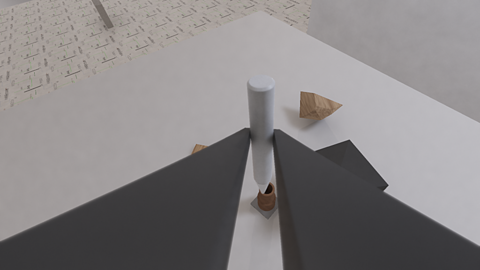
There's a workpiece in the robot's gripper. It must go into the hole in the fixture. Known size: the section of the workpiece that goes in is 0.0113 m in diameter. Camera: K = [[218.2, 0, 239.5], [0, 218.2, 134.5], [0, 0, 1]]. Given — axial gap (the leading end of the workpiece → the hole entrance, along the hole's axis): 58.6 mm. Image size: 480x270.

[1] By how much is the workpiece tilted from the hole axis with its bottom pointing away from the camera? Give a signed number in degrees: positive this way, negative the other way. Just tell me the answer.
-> -5
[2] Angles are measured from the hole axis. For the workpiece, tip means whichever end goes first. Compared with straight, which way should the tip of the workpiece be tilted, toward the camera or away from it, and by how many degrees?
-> Away from the camera, 5°
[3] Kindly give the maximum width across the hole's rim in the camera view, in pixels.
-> 12 px
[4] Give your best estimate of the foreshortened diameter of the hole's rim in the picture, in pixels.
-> 11 px
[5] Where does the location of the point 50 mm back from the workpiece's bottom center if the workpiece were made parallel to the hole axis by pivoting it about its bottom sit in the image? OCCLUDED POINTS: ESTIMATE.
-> (262, 154)
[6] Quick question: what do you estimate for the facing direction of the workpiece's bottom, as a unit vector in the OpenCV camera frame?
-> [0.09, 0.68, 0.72]
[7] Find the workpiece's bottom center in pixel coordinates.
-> (262, 192)
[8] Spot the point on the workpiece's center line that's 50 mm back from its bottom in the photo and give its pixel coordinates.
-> (262, 148)
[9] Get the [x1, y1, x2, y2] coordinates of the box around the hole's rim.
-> [260, 183, 272, 194]
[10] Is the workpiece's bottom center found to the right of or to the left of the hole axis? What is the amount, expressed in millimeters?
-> left, 3.2 mm
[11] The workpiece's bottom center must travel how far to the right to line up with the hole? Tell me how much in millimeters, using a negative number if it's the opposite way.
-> 3.2
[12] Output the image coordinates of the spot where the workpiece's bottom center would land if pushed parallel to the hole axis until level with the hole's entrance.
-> (262, 218)
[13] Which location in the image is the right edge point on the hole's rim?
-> (272, 188)
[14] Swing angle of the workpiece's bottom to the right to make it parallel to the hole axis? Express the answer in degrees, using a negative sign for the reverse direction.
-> -1
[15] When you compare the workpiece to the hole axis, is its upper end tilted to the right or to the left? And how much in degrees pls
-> left, 1°
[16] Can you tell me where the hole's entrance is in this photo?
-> (266, 188)
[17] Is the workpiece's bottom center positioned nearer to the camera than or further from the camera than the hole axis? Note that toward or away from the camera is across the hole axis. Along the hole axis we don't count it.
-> nearer
